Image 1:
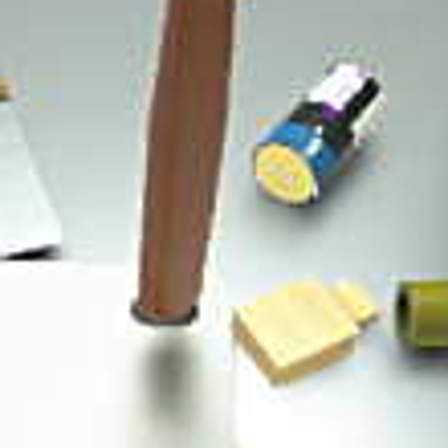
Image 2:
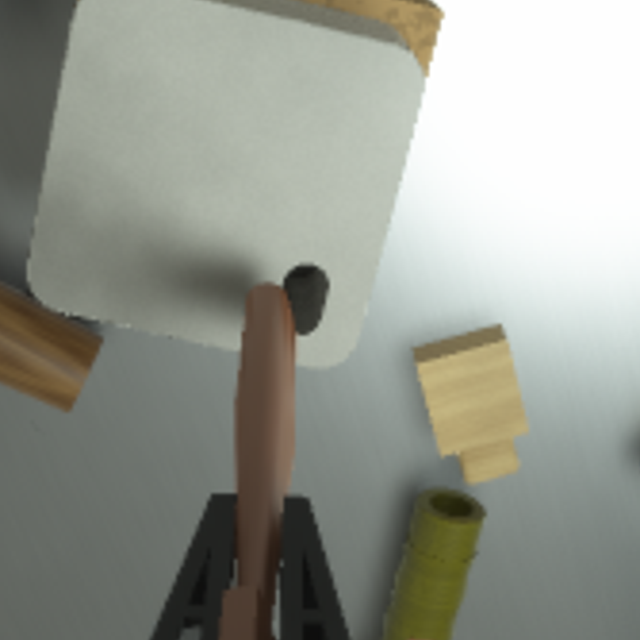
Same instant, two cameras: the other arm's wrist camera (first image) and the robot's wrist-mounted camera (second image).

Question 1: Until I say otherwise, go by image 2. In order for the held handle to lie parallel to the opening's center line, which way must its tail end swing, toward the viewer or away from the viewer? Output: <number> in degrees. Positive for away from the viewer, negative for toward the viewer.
-1
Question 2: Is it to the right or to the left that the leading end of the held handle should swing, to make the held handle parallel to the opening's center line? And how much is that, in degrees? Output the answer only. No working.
1 deg left
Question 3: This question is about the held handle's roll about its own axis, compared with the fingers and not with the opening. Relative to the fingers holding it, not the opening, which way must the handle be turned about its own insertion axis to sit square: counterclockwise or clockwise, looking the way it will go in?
Clockwise
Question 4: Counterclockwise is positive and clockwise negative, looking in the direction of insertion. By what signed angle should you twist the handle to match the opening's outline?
-28°
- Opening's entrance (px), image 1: (164, 310)
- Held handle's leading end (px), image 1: (167, 308)
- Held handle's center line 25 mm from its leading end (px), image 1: (177, 221)
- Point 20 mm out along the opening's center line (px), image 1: (168, 244)
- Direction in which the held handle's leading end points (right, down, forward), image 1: [-0.03, 0.58, 0.82]
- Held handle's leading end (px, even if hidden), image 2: (271, 308)
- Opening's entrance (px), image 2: (302, 300)
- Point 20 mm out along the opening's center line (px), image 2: (303, 338)
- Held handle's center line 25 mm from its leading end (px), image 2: (268, 363)
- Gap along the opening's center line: 8 mm
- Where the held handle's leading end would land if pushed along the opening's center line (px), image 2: (272, 294)
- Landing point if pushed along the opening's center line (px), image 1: (166, 332)
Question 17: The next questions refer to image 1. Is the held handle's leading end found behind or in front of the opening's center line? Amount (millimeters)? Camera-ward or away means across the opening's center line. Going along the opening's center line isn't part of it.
6 mm in front
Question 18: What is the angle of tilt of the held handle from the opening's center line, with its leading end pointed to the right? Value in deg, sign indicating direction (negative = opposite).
-1
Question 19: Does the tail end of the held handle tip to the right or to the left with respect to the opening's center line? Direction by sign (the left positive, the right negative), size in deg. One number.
-1
